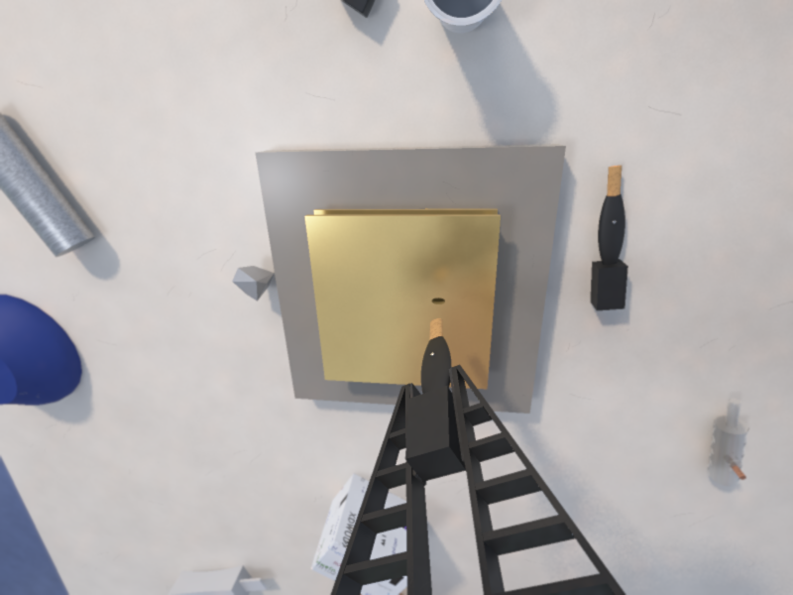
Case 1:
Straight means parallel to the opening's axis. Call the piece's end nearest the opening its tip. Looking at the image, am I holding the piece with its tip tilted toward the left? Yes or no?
Yes
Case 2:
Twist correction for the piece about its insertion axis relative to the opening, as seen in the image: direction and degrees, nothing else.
clockwise 27°
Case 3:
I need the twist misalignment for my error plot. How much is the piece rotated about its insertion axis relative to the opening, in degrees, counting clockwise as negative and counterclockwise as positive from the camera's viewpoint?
27°
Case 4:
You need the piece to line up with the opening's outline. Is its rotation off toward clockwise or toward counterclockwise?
It's off toward counterclockwise.
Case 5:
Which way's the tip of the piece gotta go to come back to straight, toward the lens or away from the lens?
Away
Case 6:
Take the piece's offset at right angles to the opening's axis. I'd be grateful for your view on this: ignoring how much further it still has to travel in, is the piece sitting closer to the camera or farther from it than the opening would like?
closer
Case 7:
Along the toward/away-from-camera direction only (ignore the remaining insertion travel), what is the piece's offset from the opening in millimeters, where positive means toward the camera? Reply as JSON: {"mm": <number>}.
{"mm": 2}
